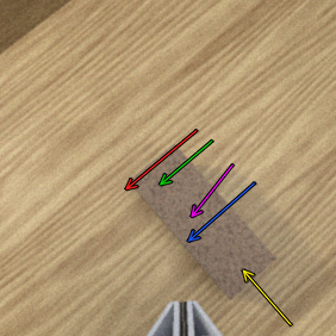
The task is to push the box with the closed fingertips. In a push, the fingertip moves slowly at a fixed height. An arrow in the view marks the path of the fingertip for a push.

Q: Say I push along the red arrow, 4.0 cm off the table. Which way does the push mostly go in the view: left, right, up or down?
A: left

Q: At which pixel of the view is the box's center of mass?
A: (200, 222)

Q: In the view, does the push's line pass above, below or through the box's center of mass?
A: Above it

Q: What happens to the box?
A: It slides, and turns counterclockwise by about 40° (seen from above).
